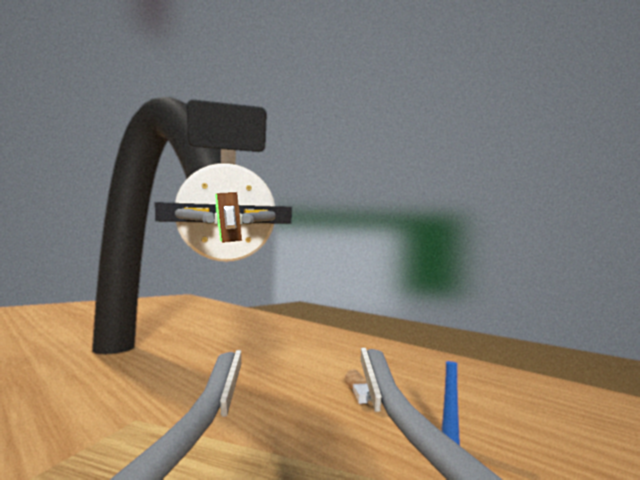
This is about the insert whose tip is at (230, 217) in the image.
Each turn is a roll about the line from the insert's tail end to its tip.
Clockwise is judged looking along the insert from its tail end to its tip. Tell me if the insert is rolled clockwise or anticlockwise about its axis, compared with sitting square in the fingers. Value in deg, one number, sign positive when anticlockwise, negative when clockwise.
-6
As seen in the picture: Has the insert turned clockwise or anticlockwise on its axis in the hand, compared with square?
Anticlockwise
